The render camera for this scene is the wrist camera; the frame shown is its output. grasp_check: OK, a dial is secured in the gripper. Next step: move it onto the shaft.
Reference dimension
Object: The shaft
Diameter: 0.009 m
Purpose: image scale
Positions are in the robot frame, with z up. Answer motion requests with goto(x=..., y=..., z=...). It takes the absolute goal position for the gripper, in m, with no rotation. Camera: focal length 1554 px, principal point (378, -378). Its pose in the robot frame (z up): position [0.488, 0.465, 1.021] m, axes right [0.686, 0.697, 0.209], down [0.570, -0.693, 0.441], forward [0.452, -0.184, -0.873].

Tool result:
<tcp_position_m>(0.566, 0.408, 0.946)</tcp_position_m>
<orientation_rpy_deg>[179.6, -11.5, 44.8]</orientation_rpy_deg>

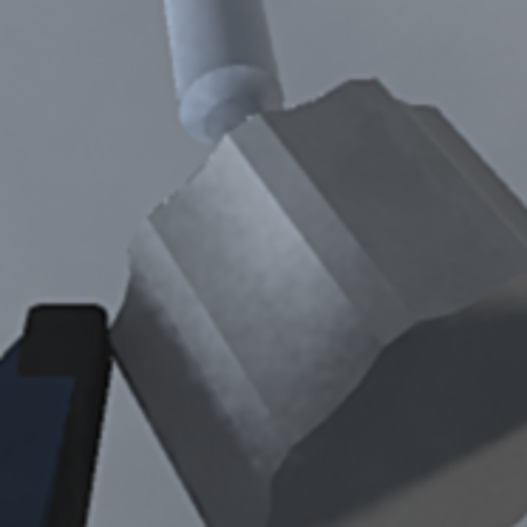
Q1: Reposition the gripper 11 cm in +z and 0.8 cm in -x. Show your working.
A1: Now at (0.566, 0.408, 0.946)
Move by (-0.008, 0.000, 0.110)
x: 0.566 - 0.008 = 0.558
y: 0.408 + 0.000 = 0.408
z: 0.946 + 0.110 = 1.056
Answer: goto(x=0.558, y=0.408, z=1.056)
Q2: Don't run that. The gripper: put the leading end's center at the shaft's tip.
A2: goto(x=0.566, y=0.405, z=0.931)
